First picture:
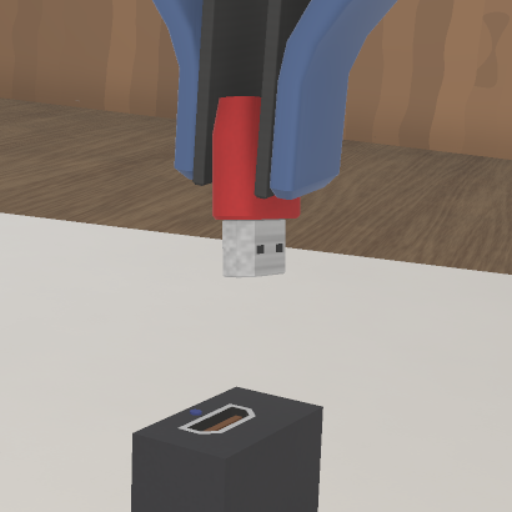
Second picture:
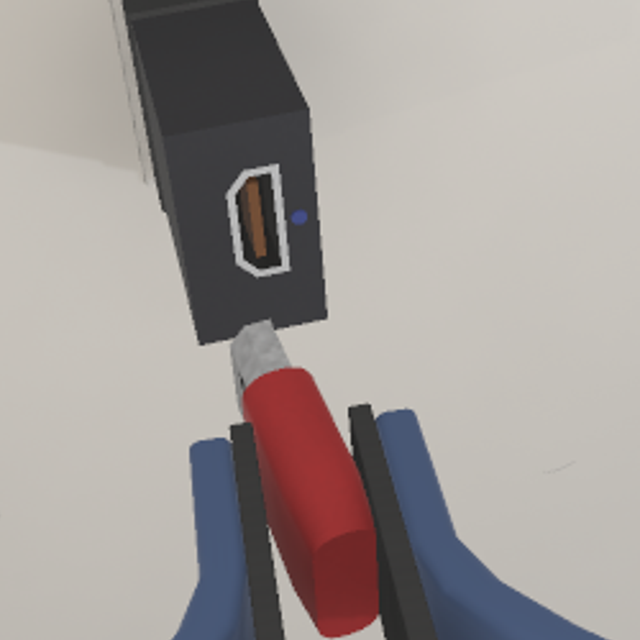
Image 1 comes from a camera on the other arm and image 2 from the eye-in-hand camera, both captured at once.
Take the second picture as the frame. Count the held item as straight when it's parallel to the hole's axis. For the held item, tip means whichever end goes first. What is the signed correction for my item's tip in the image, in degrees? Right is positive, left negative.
5°
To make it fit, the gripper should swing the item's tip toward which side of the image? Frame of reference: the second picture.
Right
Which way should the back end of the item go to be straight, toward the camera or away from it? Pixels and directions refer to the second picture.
Toward the camera, by 7°.
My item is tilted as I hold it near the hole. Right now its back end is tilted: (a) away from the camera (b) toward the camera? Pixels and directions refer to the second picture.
a
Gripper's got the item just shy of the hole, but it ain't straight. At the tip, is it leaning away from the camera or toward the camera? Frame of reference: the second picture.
Toward
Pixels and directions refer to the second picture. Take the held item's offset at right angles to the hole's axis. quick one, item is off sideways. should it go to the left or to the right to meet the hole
to the right
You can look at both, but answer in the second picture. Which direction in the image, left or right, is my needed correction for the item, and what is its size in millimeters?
Right, 5.6 mm
